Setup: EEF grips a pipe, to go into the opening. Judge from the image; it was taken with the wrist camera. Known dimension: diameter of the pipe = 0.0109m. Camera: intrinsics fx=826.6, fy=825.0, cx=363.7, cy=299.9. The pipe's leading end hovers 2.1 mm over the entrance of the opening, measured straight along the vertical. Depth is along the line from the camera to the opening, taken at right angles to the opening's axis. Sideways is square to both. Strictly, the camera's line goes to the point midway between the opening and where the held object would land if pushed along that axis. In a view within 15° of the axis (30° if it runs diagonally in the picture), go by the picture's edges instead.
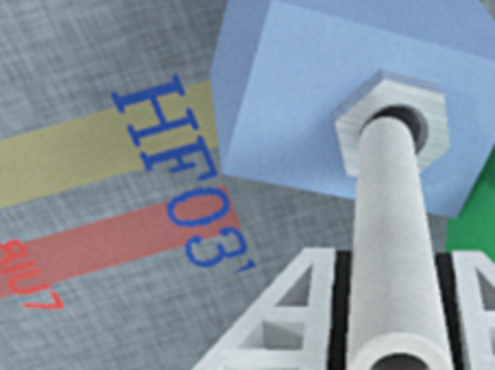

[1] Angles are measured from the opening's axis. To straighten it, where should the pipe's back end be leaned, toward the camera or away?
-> It should be leaned away from the camera.

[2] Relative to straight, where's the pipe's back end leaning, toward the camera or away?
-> It's leaning toward the camera.

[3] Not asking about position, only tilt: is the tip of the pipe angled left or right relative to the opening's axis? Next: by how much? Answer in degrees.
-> right, 4°

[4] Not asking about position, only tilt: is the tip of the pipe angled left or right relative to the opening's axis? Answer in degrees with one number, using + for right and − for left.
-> 4
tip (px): (385,144)
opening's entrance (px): (394,135)
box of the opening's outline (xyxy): [365, 109, 422, 160]
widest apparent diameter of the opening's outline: 59 px
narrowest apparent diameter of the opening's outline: 49 px
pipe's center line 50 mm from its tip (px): (390,228)
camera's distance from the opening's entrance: 17.4 cm
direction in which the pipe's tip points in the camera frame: [0.01, -0.42, 0.91]
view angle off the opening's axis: 33°
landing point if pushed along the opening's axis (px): (383,138)
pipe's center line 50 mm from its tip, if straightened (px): (450,306)
